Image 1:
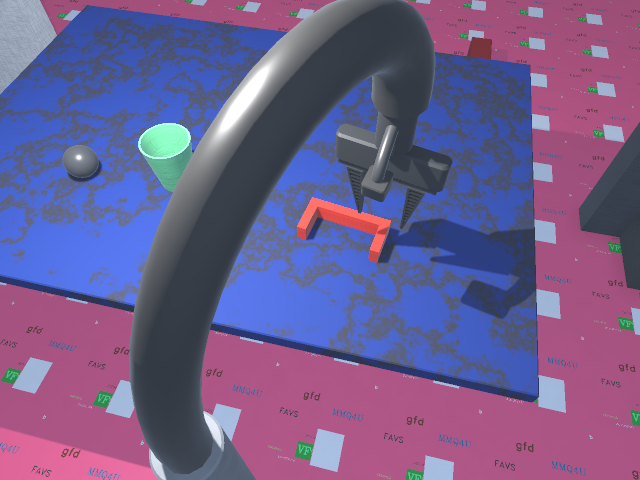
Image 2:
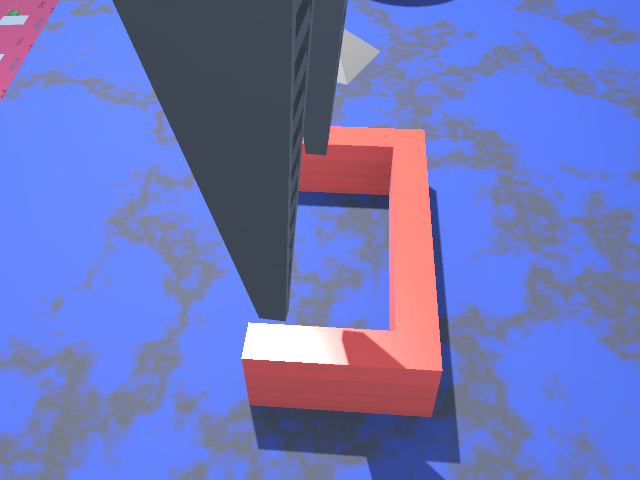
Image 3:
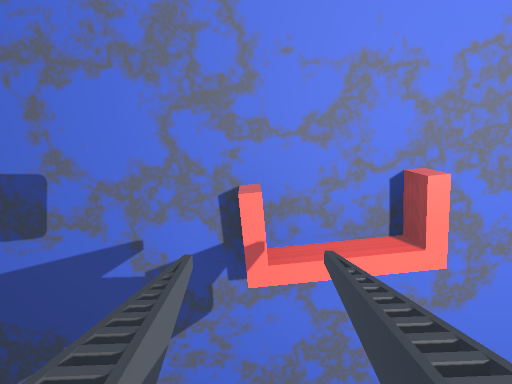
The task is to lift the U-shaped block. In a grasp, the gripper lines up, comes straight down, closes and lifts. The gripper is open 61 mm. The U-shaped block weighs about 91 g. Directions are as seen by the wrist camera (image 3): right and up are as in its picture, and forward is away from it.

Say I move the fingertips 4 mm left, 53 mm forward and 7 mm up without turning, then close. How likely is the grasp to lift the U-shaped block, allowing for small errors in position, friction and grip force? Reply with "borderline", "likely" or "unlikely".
borderline

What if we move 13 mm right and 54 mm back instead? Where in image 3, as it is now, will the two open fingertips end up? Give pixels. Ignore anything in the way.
(196, 305) and (411, 298)
